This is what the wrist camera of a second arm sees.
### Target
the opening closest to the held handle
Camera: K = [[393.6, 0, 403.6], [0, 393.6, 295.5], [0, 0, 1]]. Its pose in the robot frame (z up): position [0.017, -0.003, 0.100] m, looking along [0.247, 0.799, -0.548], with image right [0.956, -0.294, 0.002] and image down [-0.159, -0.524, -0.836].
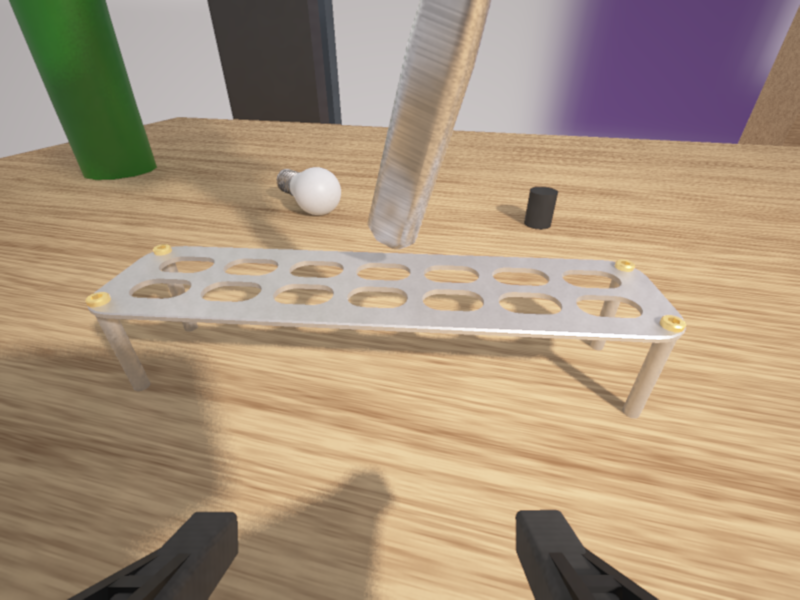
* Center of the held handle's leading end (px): (388, 240)
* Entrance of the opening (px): (383, 271)
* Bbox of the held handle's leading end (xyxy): [374, 232, 403, 249]
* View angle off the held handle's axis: 54°
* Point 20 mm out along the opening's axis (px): (381, 214)
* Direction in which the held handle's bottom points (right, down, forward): [-0.24, 0.69, 0.68]
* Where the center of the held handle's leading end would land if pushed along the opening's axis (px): (389, 271)
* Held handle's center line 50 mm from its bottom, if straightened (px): (385, 58)
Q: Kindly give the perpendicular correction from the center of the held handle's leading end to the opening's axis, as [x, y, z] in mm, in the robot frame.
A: [-2.0, 0.5, 0.0]
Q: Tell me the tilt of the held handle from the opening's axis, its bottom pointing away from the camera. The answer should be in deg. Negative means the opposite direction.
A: +12
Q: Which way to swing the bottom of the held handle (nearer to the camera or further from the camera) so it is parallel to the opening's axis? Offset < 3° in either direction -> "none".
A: Nearer
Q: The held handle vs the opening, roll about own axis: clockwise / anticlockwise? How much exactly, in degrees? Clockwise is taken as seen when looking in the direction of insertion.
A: Clockwise, 22°
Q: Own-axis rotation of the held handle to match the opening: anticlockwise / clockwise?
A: Anticlockwise
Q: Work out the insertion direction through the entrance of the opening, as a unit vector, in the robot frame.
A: [0.00, 0.00, -1.00]
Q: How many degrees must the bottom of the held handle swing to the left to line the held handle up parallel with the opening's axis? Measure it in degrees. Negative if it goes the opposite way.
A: -13
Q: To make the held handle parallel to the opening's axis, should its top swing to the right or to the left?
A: Left
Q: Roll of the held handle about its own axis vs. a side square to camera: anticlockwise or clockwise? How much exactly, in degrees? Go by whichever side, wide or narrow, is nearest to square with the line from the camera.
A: Clockwise, 20°
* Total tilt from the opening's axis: 18°
